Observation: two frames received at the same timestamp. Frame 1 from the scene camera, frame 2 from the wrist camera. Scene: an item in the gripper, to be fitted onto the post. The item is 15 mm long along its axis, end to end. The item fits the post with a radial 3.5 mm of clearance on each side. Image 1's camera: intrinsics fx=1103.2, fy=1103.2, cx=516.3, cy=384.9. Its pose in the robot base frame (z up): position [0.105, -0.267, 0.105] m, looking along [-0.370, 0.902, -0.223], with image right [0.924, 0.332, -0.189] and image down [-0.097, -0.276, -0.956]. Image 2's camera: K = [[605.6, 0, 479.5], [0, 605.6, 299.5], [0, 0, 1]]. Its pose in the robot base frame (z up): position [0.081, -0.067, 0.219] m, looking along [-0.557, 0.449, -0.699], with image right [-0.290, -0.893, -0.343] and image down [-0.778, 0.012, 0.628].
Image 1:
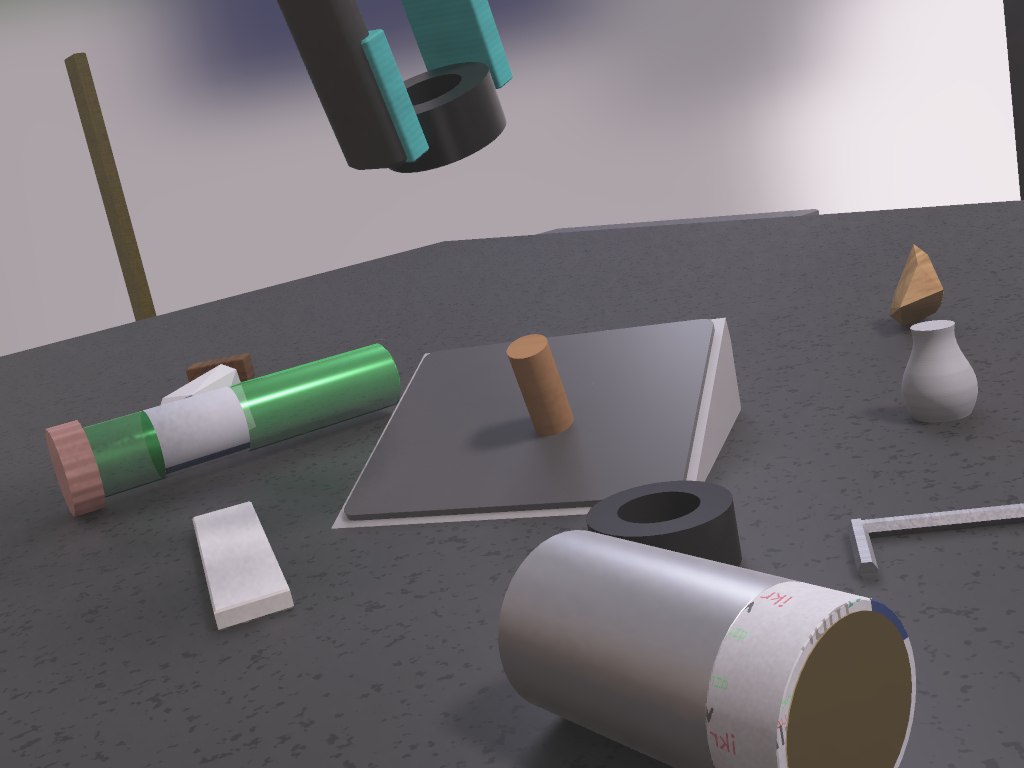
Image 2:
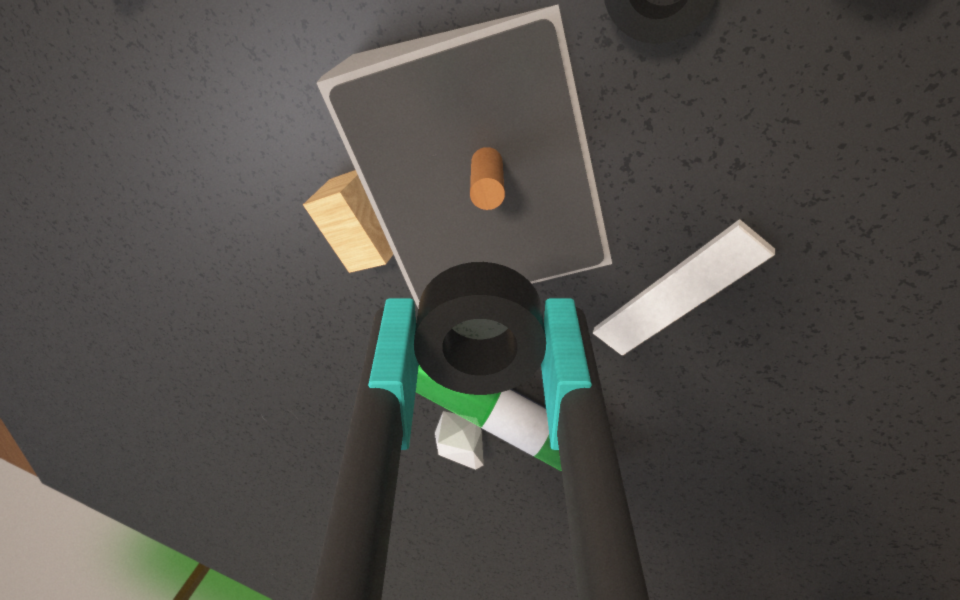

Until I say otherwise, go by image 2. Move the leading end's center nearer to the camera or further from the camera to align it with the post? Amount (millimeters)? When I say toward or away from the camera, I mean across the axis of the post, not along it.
nearer, 4.8 mm

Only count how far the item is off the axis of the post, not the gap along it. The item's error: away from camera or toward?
Away from the camera.

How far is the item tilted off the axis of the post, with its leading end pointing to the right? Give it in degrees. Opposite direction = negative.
0

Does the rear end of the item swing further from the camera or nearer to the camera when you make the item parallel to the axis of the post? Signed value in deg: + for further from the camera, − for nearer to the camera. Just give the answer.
-1
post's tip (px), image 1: [526, 346]
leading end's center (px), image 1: [446, 142]
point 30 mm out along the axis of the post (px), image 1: [495, 258]
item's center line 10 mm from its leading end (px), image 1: [433, 107]
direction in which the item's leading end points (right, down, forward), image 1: [0.31, 0.80, 0.52]
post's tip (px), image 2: [487, 194]
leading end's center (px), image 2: [480, 312]
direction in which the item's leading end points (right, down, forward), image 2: [0.00, -0.60, 0.80]
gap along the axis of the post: 64.3 mm
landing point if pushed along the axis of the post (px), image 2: [480, 206]
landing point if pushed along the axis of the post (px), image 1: [517, 340]

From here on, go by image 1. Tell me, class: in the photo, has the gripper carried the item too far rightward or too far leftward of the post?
It has carried it too far leftward.

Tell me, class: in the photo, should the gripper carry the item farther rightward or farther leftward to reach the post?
It should carry it farther rightward.
